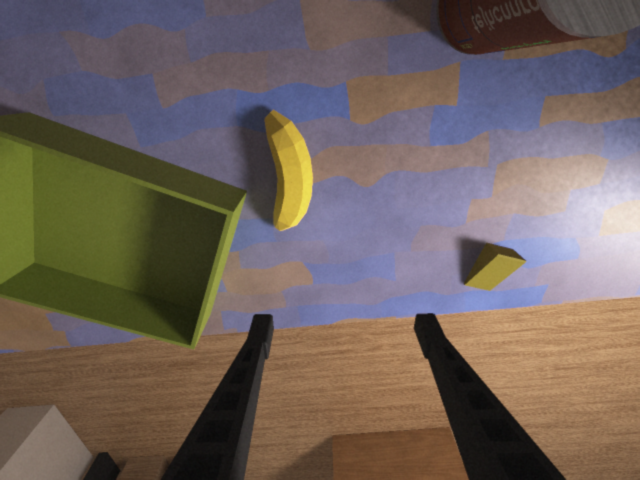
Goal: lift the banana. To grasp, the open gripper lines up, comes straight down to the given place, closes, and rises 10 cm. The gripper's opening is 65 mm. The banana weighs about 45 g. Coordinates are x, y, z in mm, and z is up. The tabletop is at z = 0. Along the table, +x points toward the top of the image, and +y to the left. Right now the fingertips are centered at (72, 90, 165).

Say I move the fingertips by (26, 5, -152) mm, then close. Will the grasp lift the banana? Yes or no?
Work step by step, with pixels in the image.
Open fingertips: (289, 175) and (365, 175)
Their height above the table: 12 mm
Way in: a finger hits the banana at (287, 182).
Answer: No
